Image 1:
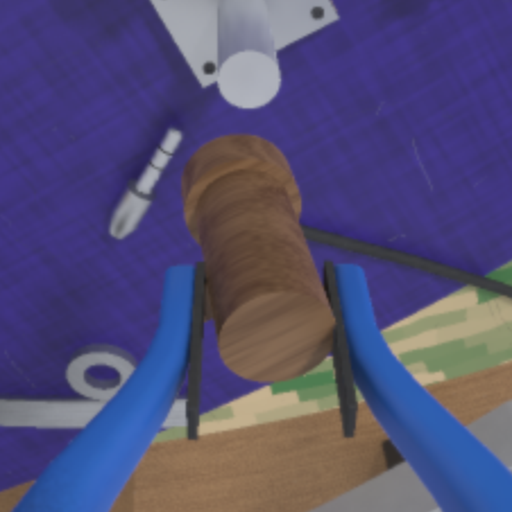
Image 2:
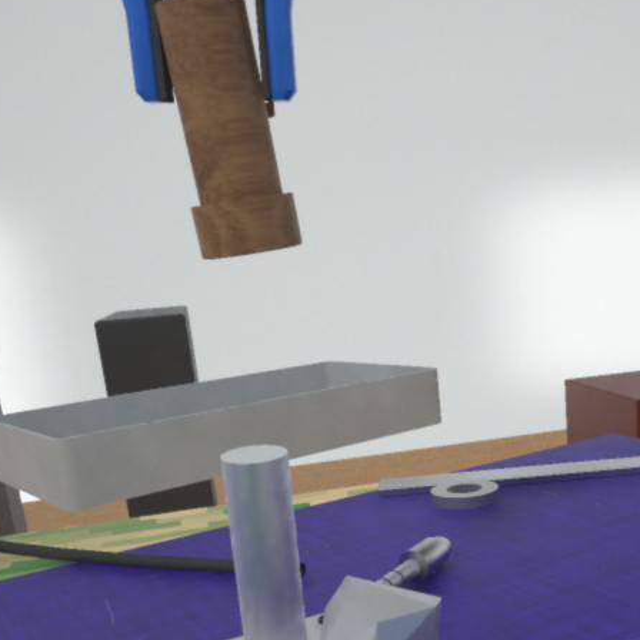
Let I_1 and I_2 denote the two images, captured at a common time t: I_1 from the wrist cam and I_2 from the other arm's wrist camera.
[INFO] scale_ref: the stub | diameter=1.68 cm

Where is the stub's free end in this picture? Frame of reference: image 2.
(254, 454)
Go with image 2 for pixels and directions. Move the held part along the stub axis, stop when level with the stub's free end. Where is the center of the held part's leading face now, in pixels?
(274, 449)
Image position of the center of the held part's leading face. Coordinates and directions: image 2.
(252, 251)
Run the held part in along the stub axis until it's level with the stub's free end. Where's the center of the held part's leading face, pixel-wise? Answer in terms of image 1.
(231, 91)
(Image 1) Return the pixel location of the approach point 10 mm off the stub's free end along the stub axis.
(250, 94)
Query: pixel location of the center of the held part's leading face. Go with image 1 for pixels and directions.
(236, 182)
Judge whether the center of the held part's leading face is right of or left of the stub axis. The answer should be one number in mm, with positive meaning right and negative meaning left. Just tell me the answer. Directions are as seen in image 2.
5.2
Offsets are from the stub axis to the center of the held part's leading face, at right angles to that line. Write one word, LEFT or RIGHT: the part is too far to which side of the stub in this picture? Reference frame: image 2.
RIGHT
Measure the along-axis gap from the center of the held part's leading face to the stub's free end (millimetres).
49.6 mm
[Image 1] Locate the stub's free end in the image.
(249, 80)
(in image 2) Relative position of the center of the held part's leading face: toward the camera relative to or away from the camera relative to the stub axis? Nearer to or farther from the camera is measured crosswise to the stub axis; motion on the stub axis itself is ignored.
away
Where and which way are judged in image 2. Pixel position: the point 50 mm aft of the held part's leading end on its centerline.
(203, 20)
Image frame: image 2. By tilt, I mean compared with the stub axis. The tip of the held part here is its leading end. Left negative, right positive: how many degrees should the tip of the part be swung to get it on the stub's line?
-6°
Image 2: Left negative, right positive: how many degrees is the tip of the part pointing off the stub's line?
6°
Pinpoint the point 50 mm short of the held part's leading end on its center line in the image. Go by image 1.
(274, 325)
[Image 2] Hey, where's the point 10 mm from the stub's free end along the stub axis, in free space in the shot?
(249, 415)
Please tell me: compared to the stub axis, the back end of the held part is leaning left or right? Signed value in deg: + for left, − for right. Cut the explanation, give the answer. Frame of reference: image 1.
-6
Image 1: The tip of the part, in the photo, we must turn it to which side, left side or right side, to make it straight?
right
